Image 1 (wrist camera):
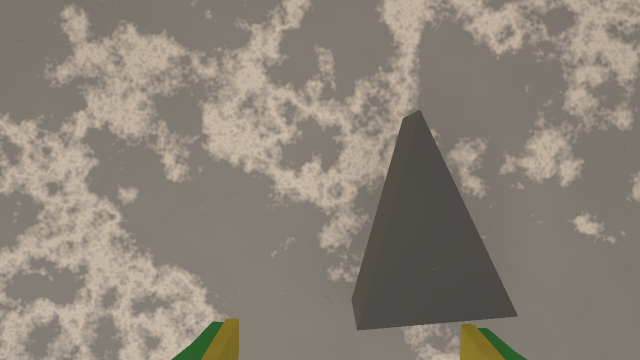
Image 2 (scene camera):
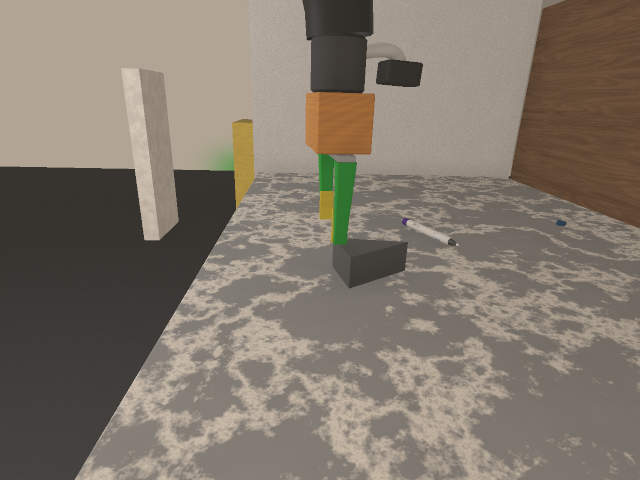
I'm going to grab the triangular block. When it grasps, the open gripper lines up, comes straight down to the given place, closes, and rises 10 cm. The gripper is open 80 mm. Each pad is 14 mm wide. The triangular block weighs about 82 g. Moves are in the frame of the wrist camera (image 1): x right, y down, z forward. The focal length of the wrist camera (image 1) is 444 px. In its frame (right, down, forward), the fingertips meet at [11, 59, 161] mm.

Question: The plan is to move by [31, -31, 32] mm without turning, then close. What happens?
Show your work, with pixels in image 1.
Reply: Open fingertips: [324, 243] and [509, 247]
Their height above the table: 12 mm
Way in: clear.
The fingers overlap it by 24 mm from their tips.
Width at the pads: 48 mm
Once gripped, the pads press on it about 20° from head-on.
Weight: about 82 g
Center of mass: [421, 243], 2 mm horizontally from the middle of where it's gripped
The pads can hold that.
Answer: It's held firmly, and lifts cleanly.
